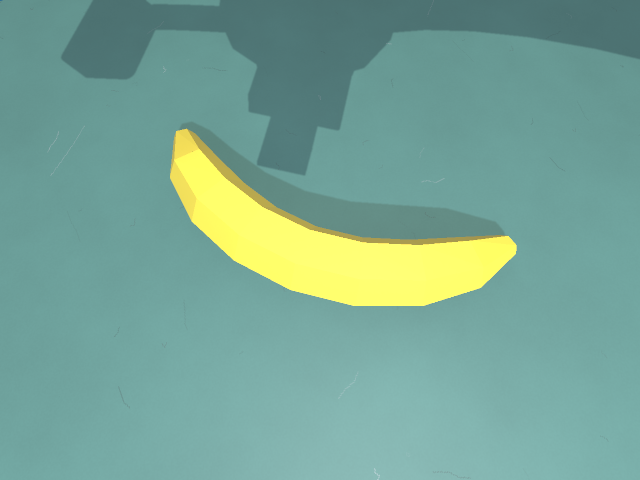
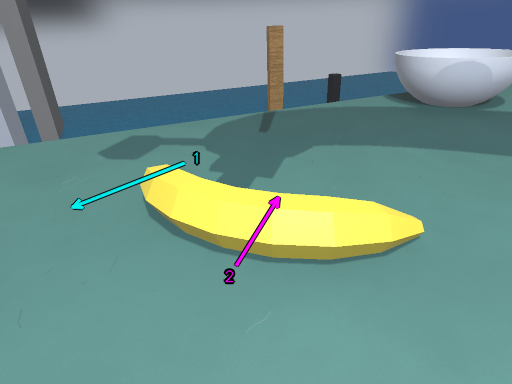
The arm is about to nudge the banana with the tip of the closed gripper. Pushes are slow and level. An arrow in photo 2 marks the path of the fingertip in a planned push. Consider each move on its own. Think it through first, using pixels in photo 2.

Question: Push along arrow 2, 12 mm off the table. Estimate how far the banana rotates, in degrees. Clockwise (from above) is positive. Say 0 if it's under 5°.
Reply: Center of mass: (239, 209)
Path: (236, 264) to (278, 198)
Looking along the push, its line passes 15 mm right of the center of mass.
Pushing on the right turns it counterclockwise.
Answer: -31

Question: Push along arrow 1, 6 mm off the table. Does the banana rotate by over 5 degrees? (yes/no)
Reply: Center of mass: (239, 209)
Path: (183, 163) to (73, 206)
Looking along the push, its line passes 86 mm right of the center of mass.
Pushing on the right turns it counterclockwise.
Answer: yes
